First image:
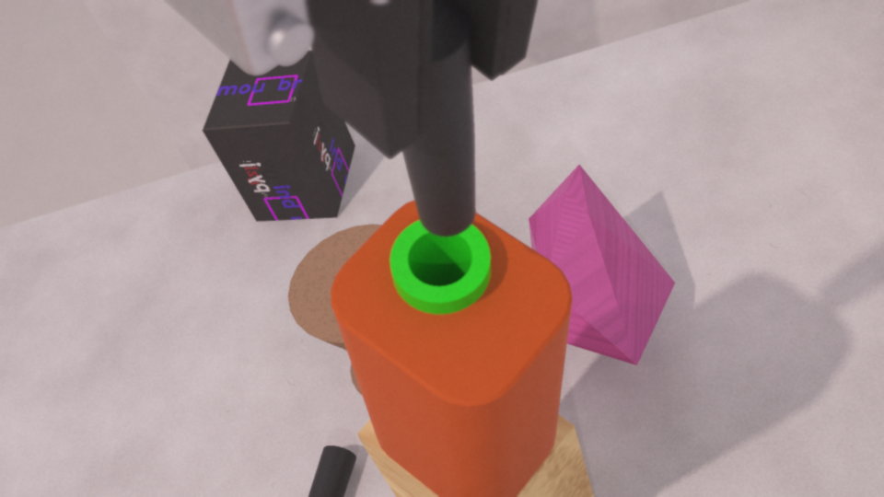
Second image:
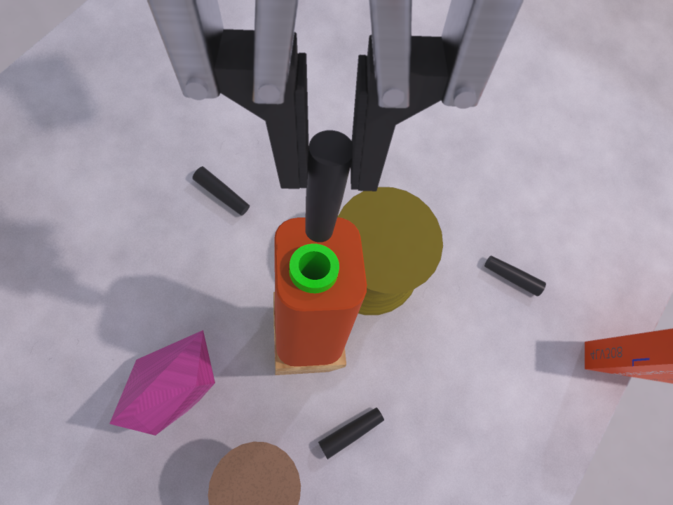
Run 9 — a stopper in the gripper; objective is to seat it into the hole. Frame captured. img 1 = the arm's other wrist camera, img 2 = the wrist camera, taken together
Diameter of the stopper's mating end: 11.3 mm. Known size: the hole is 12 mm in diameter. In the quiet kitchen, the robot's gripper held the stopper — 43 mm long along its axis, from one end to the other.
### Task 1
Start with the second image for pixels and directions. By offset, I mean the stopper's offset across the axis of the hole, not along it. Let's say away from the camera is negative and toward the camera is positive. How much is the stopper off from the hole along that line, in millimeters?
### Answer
-3.5 mm
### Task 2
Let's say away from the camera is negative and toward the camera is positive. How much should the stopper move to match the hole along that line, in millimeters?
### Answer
+3.5 mm
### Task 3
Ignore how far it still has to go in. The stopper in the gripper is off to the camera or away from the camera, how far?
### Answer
Away from the camera, 3.5 mm.
